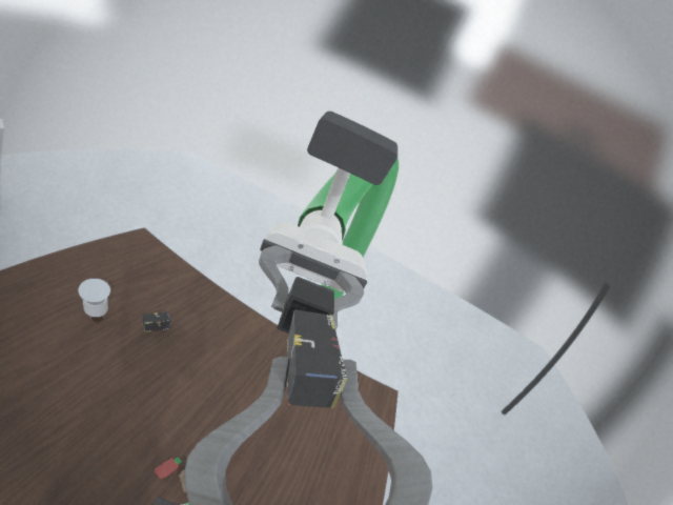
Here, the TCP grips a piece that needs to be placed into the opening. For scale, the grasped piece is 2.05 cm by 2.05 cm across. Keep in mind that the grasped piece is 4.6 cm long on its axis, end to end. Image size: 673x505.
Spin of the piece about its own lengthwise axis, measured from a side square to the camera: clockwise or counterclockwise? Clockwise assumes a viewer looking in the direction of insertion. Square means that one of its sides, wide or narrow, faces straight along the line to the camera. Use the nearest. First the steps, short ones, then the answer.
Across its tip, its midline runs from (290, 324) to (327, 330)
Square to the camera, that would run from (290, 329) to (328, 326)
So it's rolled about 16° clockwise
So: Clockwise

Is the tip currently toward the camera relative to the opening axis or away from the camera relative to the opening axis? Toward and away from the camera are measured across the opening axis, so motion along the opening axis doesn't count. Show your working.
Tip at (309, 327), opening at (304, 320)
Gap along the axis ≈ 9.0 mm
Pushed straight in, it lands at (310, 318)
Its miss has a component of 3.2 px toward the camera
Scale that way ≈ 1.4 px/mm
Offset = 3.2 / 1.4 = 2.3 mm
So: Toward

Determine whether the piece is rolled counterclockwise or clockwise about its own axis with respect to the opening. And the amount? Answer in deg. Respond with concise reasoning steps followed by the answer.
Across its tip, its midline runs from (290, 324) to (327, 330)
Matched to the opening, that would run from (291, 322) to (326, 332)
So it's rolled about 8° counterclockwise
So: 8 deg counterclockwise

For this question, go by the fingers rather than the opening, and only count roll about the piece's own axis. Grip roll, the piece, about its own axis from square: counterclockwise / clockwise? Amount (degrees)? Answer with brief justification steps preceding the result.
Across its tip, its midline runs from (290, 324) to (327, 330)
Square in the fingers, that would run from (290, 328) to (328, 326)
So it's rolled about 14° clockwise
So: 14 deg clockwise

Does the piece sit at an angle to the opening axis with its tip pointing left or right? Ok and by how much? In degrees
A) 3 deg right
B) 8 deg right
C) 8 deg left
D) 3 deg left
C

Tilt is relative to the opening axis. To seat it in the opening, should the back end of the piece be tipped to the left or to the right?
left

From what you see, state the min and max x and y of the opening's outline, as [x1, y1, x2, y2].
[281, 299, 329, 339]

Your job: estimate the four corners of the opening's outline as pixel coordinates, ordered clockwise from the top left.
(293, 299), (329, 312), (315, 339), (281, 327)

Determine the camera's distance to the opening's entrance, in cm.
15.5 cm
